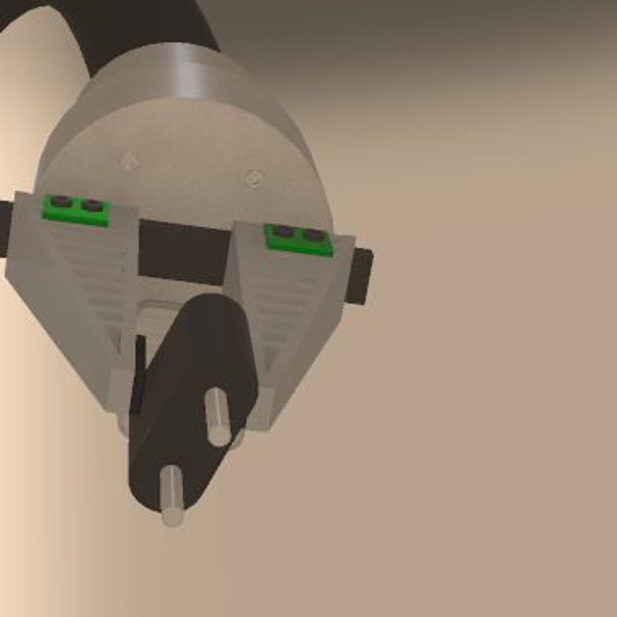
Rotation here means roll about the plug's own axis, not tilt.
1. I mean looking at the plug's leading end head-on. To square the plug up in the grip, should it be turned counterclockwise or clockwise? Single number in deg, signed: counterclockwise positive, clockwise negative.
20
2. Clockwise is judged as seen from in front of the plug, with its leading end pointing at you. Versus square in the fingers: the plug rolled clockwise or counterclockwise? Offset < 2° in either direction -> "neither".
clockwise
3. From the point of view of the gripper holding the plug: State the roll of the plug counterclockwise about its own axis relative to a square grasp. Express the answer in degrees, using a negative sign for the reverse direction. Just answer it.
20
